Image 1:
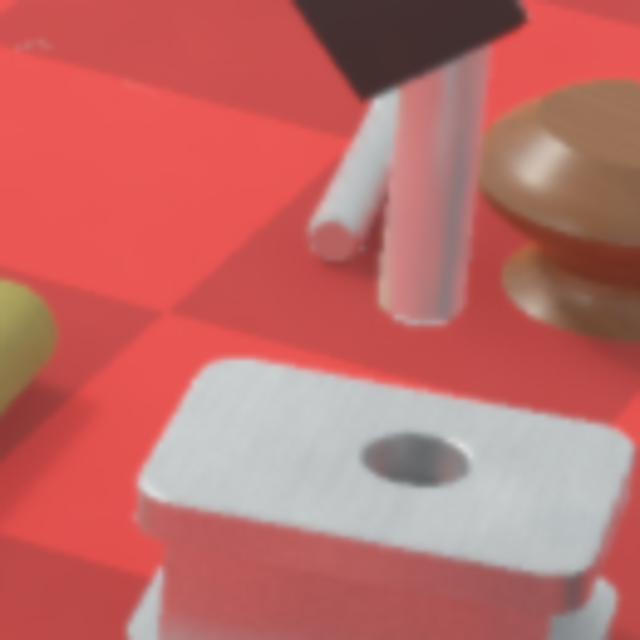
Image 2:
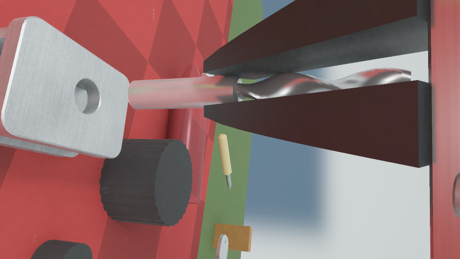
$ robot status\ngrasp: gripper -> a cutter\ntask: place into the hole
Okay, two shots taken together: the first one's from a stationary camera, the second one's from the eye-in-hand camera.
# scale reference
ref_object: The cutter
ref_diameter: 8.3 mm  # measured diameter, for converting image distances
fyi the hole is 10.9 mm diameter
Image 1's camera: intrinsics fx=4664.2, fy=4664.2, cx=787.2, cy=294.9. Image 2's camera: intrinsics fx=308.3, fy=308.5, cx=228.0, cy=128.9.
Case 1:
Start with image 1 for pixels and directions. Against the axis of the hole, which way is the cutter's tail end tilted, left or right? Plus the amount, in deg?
0°
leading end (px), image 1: (420, 309)
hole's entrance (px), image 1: (416, 457)
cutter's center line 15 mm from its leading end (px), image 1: (434, 170)
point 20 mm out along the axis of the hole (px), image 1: (435, 279)
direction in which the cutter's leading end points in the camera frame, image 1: [-0.13, 0.89, 0.45]
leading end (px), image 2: (133, 95)
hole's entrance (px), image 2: (88, 96)
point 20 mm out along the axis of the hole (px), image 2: (146, 94)
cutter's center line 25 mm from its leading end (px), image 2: (215, 92)
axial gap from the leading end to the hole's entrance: 16.7 mm
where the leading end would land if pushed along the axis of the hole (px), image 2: (85, 96)
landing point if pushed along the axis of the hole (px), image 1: (405, 457)

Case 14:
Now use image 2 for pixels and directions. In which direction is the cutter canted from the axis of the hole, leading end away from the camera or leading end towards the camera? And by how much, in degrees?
0°
